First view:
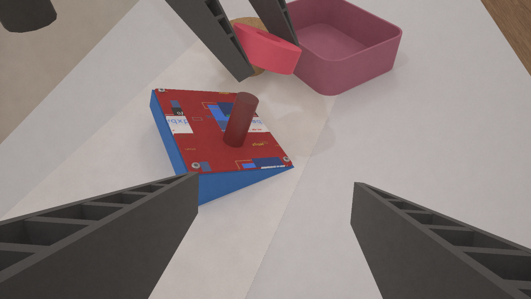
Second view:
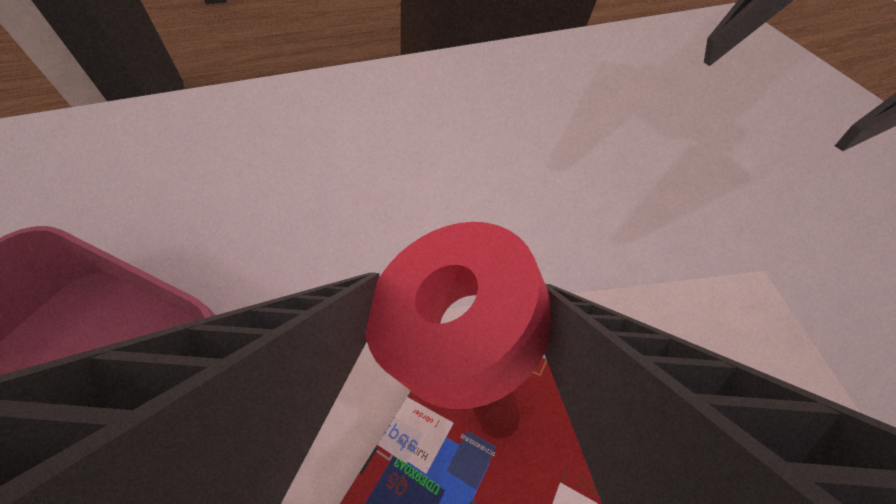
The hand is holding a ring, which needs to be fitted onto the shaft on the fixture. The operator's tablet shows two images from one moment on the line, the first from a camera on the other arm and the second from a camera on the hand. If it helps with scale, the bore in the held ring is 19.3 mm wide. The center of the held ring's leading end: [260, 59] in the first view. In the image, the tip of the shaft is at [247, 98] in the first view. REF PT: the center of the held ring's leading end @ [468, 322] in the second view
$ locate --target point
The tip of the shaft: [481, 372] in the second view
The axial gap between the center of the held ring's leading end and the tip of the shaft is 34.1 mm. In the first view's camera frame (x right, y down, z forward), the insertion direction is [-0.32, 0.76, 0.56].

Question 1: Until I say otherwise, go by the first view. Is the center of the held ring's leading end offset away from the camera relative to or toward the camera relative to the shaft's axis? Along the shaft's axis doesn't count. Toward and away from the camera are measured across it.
Toward

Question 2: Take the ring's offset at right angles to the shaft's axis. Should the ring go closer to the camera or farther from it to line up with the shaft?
Farther

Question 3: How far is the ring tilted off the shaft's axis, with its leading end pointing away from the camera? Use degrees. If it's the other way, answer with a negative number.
-10

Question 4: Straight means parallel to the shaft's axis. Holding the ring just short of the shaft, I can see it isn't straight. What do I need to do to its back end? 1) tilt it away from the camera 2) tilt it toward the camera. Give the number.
2

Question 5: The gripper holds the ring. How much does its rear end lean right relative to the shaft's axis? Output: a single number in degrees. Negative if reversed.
1

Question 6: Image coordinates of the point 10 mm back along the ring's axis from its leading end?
[264, 46]

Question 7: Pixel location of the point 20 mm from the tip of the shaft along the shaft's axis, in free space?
[255, 76]

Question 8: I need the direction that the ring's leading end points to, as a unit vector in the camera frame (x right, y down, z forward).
[-0.36, 0.84, 0.41]

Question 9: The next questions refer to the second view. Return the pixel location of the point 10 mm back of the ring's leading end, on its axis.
[455, 306]

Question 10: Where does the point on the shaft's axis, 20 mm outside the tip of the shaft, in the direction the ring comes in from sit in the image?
[471, 345]

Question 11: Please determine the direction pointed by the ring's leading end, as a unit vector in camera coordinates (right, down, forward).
[0.40, 0.61, 0.69]

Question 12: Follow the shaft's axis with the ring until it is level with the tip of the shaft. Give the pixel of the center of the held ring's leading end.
[486, 371]

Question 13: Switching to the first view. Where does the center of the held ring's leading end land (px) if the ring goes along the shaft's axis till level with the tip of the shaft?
[246, 98]
